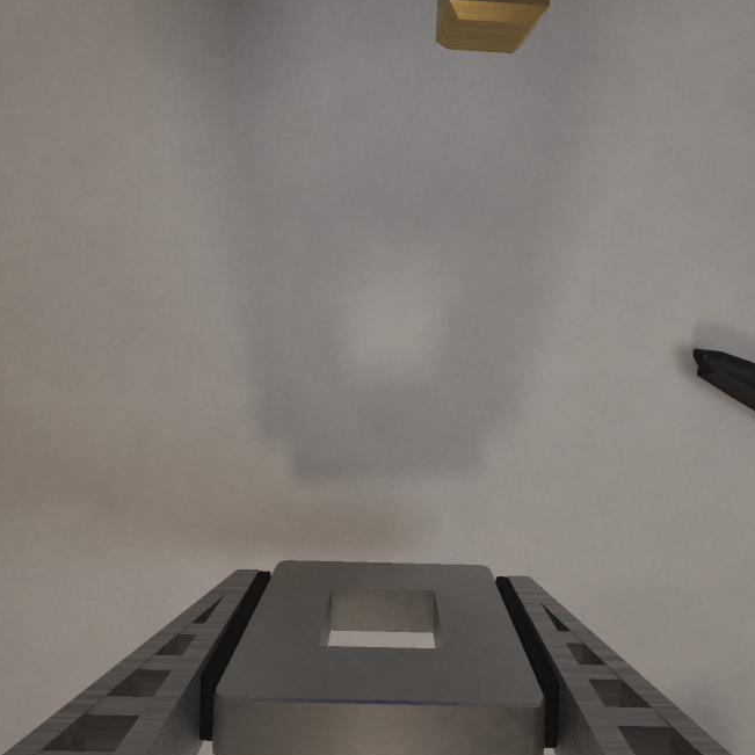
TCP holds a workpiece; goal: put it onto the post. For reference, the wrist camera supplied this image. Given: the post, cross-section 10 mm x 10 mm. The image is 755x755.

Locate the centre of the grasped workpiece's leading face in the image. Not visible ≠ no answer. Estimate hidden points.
x=382, y=615
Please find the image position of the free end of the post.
x=487, y=37
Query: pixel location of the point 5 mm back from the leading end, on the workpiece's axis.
x=381, y=646
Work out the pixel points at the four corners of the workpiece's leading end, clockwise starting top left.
x=278, y=559, x=489, y=564, x=550, y=705, x=208, y=698
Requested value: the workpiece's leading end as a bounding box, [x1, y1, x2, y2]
[208, 559, 550, 705]
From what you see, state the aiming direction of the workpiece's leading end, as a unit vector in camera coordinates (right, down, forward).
[0.03, -1.00, -0.03]
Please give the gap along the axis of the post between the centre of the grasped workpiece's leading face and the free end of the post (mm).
79 mm
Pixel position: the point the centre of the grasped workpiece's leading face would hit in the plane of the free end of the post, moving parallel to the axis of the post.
x=401, y=83
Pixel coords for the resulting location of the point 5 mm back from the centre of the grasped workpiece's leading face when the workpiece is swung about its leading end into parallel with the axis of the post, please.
x=381, y=644
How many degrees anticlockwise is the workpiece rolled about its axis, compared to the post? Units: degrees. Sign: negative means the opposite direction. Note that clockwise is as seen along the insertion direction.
3
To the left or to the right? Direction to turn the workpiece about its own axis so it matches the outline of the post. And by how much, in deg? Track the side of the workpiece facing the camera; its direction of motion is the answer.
right, 3°
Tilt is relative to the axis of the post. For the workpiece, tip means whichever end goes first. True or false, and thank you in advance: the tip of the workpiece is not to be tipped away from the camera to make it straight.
True
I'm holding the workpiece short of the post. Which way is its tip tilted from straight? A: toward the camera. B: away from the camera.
B
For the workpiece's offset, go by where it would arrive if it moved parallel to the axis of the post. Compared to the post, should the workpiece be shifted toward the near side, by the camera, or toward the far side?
Toward the near side, 15 mm.
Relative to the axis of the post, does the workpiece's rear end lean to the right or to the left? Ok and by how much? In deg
right, 1°
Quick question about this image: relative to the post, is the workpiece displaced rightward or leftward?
It's displaced leftward.
